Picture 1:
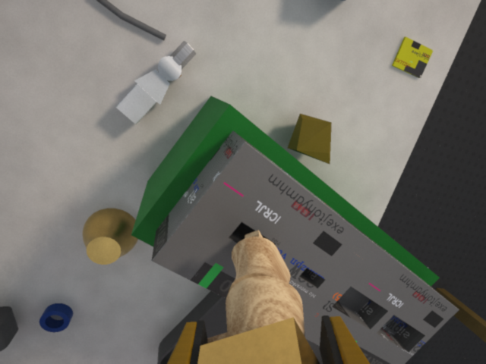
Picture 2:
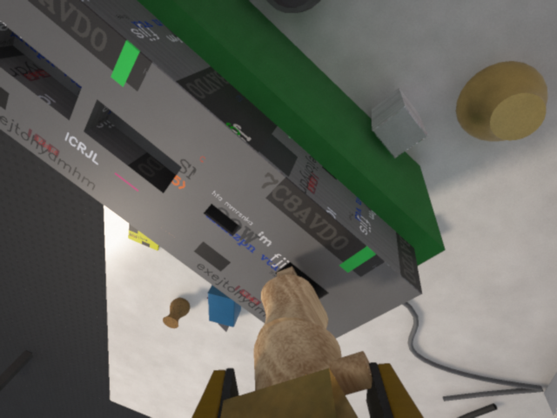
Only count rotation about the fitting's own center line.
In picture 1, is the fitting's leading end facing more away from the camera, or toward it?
Away

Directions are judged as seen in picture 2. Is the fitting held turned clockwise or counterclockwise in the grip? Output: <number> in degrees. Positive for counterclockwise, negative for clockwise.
21

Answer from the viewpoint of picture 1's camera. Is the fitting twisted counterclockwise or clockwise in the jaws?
Counterclockwise

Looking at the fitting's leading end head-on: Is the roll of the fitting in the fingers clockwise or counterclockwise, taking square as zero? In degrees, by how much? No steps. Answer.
Clockwise, 21°
